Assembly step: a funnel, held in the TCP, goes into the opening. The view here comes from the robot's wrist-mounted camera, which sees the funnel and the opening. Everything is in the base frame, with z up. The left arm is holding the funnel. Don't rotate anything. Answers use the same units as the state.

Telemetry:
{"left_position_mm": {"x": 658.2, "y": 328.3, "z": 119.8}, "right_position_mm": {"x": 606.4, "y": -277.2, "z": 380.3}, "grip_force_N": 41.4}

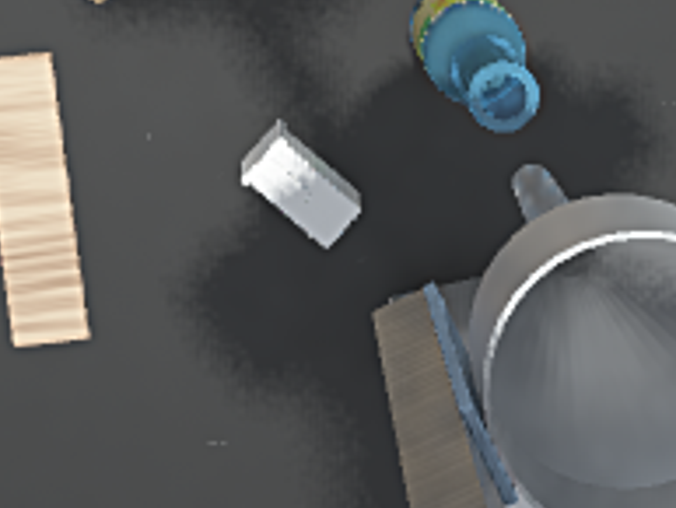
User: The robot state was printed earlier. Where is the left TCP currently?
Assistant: {"x": 658.2, "y": 328.3, "z": 119.8}
